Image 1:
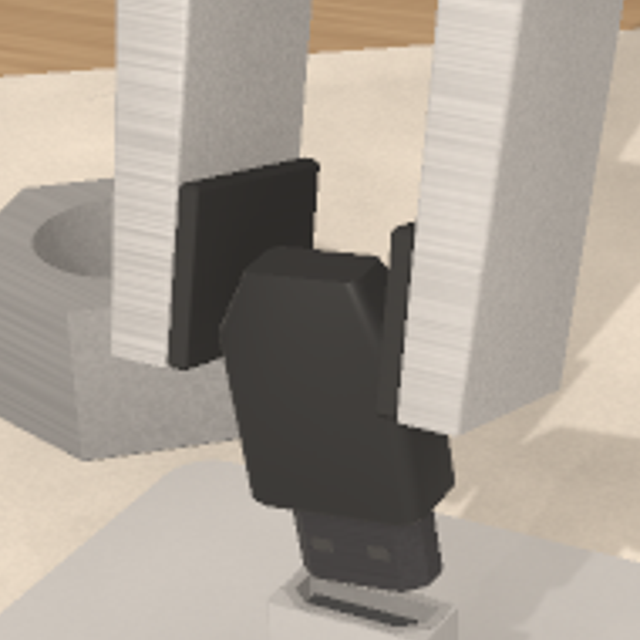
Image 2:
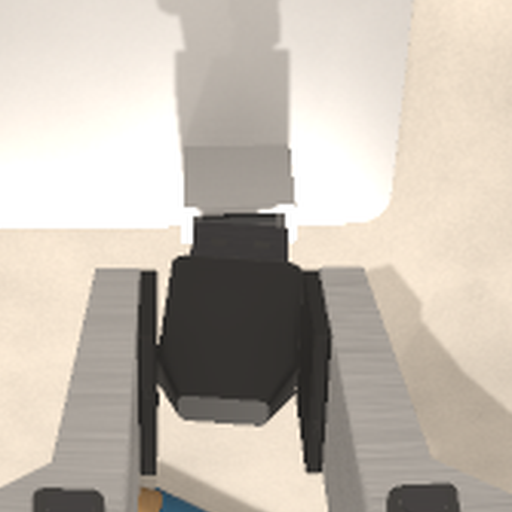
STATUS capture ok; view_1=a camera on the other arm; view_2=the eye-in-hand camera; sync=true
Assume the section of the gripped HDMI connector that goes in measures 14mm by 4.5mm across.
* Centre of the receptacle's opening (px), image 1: (362, 603)
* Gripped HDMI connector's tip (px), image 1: (368, 574)
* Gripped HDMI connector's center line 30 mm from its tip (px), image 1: (317, 292)
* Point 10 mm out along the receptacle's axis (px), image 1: (359, 513)
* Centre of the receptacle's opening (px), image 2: (239, 225)
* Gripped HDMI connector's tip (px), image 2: (241, 233)
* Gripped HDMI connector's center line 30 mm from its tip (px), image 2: (224, 394)
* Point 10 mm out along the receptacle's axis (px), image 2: (241, 271)
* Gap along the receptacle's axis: 2.8 mm
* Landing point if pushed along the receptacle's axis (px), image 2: (241, 220)
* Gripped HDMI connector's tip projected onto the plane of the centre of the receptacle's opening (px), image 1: (369, 599)
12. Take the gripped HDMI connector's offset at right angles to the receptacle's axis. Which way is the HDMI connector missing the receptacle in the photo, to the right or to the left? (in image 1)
It's missing it to the right.
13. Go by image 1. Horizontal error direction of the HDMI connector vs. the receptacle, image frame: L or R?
R
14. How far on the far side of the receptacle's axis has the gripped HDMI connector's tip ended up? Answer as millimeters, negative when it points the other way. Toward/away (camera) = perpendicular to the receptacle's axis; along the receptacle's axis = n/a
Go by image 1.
0.7
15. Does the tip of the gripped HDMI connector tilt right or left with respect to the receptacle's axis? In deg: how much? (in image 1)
Right, 7 deg
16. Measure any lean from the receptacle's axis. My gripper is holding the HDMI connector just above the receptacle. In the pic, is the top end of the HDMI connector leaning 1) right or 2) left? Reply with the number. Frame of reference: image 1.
2
